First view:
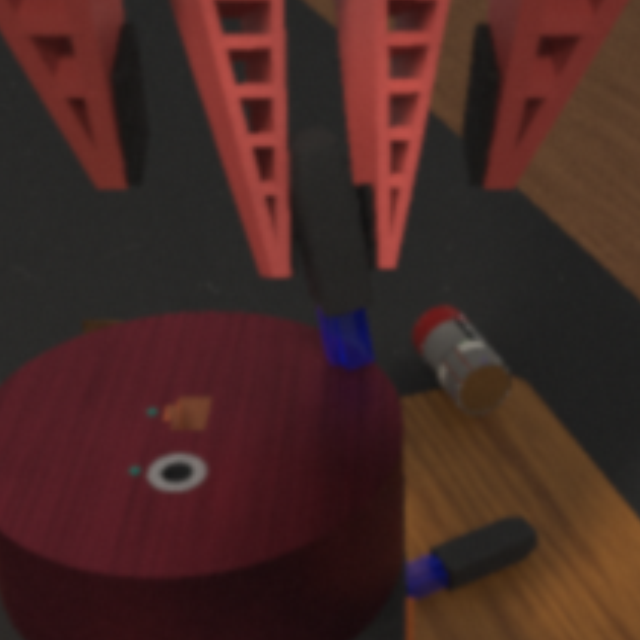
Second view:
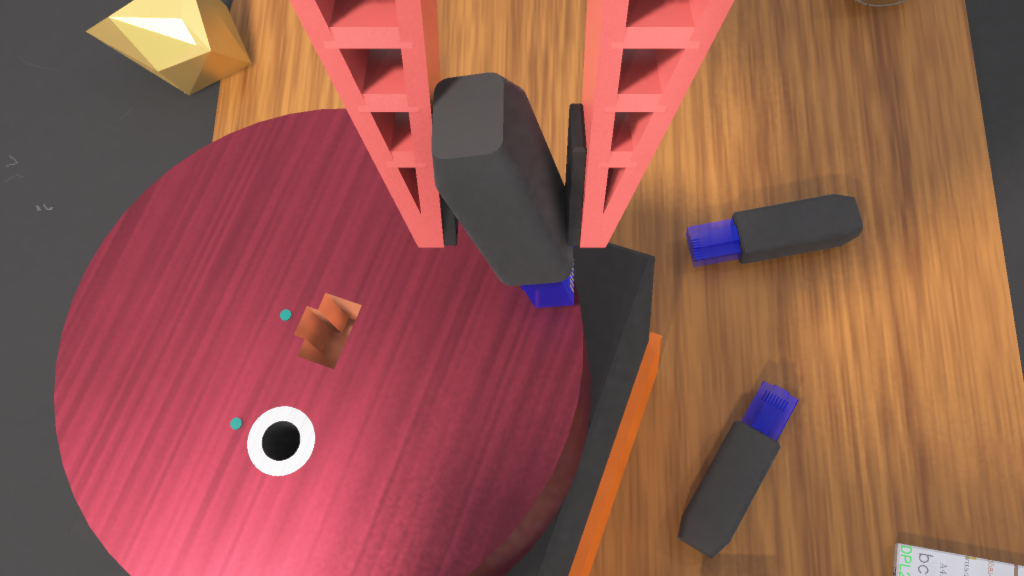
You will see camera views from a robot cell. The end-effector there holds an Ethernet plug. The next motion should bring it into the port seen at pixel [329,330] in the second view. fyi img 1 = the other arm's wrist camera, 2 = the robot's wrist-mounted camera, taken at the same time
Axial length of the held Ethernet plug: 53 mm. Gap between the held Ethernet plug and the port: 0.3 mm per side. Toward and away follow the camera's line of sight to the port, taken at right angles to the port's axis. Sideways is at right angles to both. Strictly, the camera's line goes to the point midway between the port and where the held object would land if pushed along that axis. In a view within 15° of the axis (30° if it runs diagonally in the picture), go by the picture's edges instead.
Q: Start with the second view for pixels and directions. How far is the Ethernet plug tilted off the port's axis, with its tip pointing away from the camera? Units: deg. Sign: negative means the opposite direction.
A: -5.6
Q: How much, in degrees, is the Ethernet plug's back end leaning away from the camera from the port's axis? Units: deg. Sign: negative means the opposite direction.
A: 5.6
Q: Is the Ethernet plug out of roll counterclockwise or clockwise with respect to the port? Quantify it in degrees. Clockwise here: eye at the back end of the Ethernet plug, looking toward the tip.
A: Counterclockwise, 20.5°
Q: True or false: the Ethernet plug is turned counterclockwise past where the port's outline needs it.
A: True
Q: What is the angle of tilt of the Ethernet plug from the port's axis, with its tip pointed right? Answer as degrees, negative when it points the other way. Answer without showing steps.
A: 5.1
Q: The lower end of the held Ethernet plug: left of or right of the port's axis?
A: Right
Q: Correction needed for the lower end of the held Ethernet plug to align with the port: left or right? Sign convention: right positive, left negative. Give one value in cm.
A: -3.81
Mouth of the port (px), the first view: [191, 413]
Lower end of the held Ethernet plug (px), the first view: [352, 354]
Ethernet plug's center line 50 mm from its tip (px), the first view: [313, 153]
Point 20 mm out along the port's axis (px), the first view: [181, 334]
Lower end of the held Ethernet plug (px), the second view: [554, 275]
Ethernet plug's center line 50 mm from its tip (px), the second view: [474, 128]
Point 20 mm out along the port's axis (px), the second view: [291, 294]
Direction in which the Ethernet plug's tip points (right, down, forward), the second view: [0.24, 0.35, 0.91]
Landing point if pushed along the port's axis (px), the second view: [555, 277]
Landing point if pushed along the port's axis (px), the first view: [352, 357]
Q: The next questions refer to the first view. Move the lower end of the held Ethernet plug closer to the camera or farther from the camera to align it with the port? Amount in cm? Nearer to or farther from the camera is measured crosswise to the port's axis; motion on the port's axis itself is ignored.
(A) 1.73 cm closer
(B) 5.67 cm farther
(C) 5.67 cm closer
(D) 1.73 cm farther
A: A
